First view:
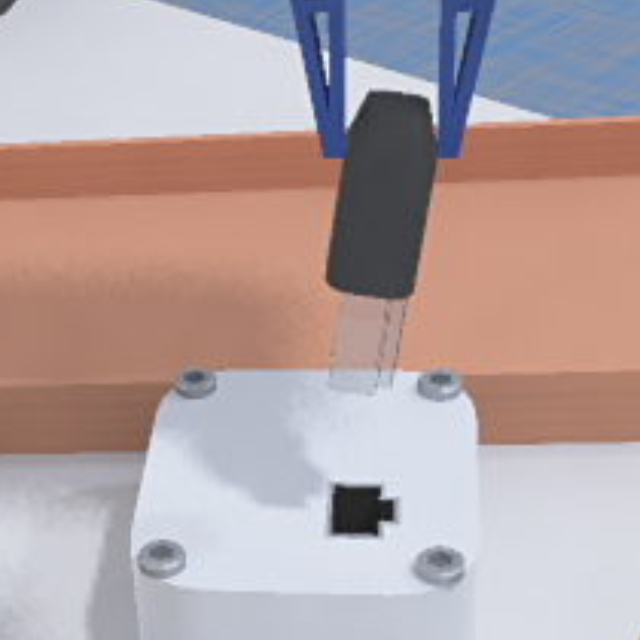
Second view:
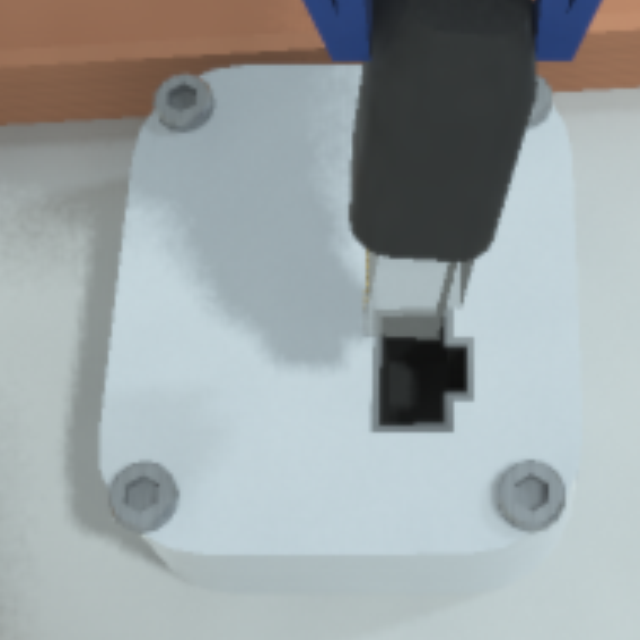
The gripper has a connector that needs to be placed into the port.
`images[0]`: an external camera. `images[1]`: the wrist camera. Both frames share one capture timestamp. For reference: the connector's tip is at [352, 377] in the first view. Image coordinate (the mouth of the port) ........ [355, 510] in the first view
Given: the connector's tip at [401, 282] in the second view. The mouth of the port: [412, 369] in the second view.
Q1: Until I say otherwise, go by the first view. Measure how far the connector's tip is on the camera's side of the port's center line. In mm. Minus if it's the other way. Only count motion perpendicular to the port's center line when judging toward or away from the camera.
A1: -0.1
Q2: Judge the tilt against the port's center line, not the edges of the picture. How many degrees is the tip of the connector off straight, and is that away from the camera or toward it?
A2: 10°, toward the camera
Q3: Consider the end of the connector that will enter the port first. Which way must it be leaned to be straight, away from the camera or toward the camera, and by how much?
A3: Away from the camera, 10°
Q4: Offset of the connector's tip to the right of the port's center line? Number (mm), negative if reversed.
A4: 0.0
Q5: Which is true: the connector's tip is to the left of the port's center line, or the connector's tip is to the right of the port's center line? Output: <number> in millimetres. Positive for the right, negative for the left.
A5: 0.0
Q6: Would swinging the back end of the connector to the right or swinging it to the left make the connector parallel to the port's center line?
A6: Left
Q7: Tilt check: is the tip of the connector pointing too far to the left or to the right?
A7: left
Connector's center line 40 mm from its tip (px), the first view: [398, 103]
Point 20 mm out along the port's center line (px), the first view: [352, 397]
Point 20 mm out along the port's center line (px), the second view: [402, 297]
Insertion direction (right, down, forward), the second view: [0.02, 0.48, 0.88]
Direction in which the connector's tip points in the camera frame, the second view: [-0.14, 0.62, 0.77]
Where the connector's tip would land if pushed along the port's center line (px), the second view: [412, 368]
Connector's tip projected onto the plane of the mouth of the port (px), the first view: [355, 509]
